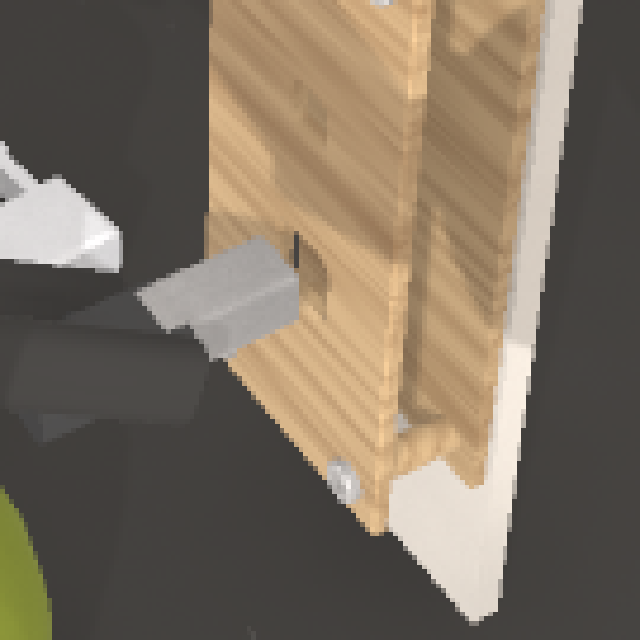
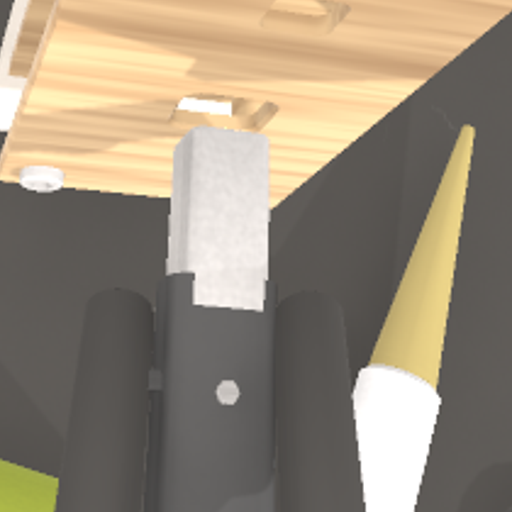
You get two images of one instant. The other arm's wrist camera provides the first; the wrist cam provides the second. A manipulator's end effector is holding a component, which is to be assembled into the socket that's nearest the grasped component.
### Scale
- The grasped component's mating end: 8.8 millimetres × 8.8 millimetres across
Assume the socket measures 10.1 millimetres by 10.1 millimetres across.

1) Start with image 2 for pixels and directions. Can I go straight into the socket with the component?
Yes. It's lined up and straight, so slide it straight in.
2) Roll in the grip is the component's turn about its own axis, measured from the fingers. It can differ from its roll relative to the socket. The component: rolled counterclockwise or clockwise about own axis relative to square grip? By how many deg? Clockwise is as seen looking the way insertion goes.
18° clockwise
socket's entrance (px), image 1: [301, 270]
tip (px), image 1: [279, 277]
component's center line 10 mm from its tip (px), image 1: [209, 309]
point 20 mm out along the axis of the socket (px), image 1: [160, 332]
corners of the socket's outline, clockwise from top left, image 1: [279, 216], [327, 266], [323, 325], [277, 274]
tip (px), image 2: [221, 141]
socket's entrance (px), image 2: [221, 115]
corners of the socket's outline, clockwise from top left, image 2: [190, 93], [280, 104], [250, 135], [166, 125]
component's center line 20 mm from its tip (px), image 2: [214, 335]
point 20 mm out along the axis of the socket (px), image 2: [219, 302]
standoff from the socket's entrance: 3.1 mm
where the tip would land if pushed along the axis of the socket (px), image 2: [221, 114]
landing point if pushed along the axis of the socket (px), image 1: [301, 268]
